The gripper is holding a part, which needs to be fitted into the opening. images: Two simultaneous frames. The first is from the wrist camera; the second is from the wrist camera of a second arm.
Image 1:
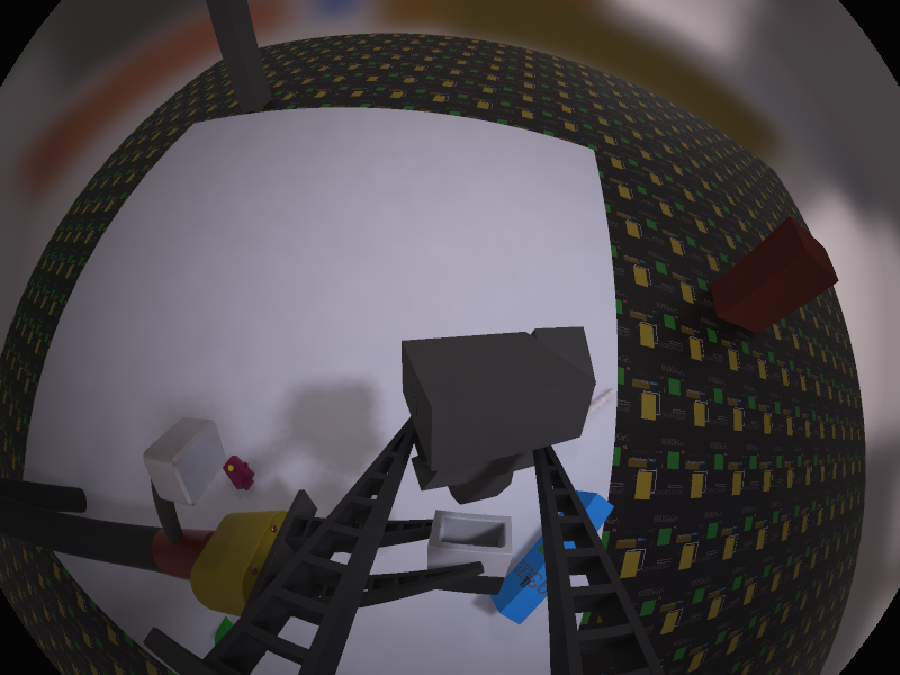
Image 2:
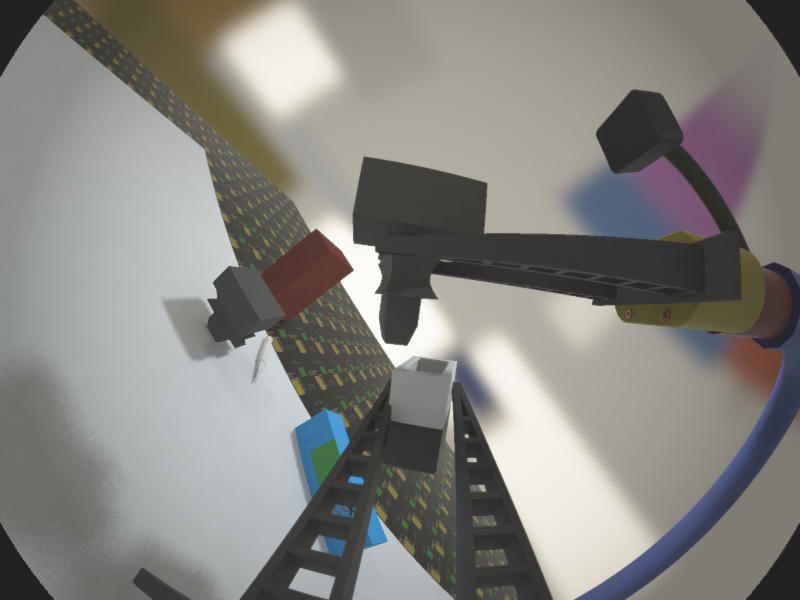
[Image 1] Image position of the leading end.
(475, 493)
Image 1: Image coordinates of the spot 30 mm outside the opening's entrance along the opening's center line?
(478, 488)
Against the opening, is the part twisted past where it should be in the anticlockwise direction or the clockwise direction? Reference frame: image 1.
anticlockwise
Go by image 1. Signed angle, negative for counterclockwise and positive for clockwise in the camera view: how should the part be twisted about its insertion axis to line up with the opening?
24°
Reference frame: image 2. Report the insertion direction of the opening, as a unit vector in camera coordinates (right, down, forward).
[-0.10, 0.99, -0.02]
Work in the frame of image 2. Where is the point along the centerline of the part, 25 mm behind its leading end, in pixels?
(400, 287)
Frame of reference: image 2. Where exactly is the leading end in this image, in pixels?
(393, 341)
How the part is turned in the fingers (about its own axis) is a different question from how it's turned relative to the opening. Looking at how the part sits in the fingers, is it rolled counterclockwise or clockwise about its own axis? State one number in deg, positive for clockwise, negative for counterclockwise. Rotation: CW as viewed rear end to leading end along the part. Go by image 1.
-24
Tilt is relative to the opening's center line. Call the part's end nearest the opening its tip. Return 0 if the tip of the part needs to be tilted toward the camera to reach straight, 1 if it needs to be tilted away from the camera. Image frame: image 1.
0
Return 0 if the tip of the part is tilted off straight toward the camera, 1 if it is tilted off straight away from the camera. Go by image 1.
1
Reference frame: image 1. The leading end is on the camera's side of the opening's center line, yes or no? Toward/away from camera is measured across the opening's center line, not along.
No
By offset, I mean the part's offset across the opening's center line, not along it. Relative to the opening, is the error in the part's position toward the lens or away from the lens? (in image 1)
Away from the lens
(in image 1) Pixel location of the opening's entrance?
(472, 531)
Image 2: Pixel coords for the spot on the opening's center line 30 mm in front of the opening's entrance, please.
(435, 298)
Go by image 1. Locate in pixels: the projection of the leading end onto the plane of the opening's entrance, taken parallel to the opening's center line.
(474, 504)
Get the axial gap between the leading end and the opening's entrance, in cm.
0.86
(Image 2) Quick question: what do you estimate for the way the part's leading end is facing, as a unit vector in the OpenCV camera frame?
[-0.13, 0.99, -0.01]
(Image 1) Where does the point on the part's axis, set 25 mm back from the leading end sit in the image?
(480, 456)
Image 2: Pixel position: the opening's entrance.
(428, 364)
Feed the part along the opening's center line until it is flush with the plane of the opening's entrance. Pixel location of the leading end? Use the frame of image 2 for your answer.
(391, 359)
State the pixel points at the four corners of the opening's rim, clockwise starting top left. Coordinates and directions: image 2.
(405, 368), (419, 357), (448, 361), (441, 373)
